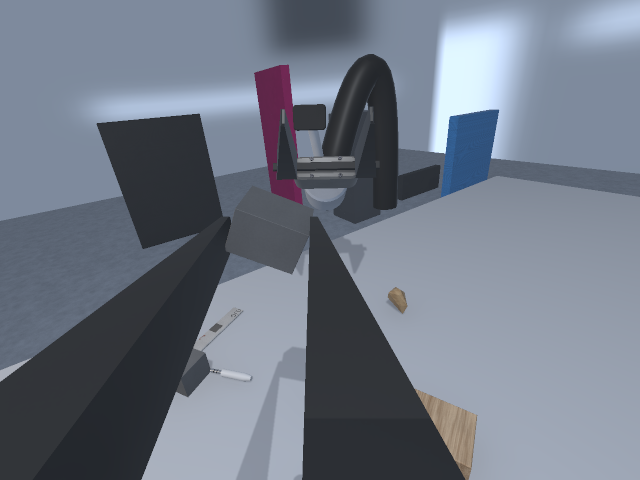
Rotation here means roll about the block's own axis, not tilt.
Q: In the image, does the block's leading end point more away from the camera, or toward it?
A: Away

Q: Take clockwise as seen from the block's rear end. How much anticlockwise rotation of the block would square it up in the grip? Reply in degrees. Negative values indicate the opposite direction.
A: 21
